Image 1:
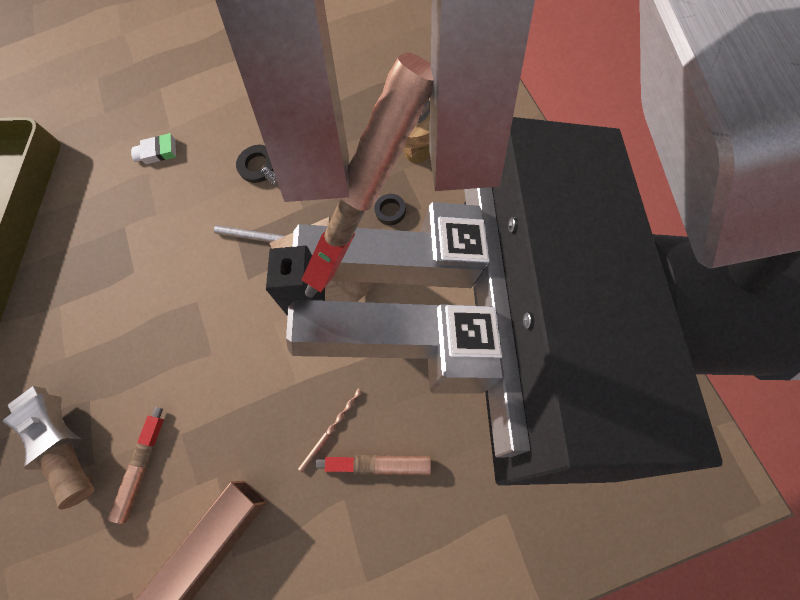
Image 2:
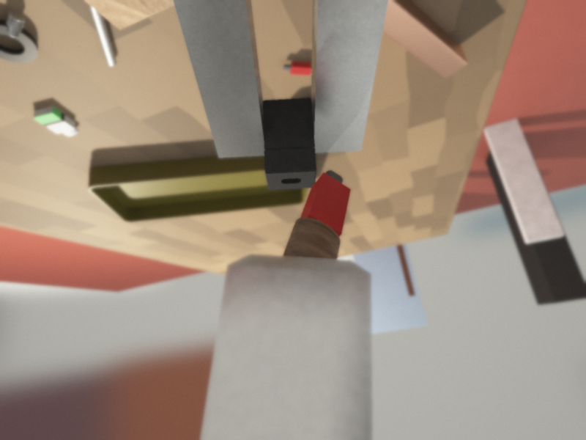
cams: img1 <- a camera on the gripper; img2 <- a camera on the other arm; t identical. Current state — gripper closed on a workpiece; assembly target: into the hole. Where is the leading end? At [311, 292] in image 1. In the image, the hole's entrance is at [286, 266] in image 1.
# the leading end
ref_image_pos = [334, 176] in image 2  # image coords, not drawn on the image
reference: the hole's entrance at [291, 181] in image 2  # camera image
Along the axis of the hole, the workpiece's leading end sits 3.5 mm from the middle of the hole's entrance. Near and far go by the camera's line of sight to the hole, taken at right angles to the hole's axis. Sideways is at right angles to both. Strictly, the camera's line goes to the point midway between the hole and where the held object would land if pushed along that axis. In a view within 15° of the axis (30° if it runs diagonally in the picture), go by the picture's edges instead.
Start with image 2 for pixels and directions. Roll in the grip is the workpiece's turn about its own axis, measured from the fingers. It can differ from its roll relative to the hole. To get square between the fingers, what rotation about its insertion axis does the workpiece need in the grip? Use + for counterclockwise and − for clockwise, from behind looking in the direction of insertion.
25°
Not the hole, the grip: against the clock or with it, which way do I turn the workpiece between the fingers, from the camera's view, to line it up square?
against
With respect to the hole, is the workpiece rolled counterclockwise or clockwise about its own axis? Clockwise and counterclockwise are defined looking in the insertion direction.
clockwise
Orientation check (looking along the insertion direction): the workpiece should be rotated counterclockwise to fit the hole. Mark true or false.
True
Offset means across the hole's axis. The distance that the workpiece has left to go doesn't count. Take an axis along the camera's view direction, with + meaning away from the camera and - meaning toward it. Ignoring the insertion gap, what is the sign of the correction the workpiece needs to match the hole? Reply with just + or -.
+
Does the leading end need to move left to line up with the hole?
yes
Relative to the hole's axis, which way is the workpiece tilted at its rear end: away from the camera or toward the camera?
toward
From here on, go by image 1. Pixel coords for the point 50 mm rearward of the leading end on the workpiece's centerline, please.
[383, 141]
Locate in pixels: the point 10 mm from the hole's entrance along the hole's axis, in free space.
[274, 249]
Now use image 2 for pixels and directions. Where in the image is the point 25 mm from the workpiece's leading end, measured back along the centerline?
[315, 240]
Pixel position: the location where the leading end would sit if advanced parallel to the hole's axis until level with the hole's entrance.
[332, 164]
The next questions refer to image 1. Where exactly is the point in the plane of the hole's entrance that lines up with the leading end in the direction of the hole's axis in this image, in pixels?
[314, 297]
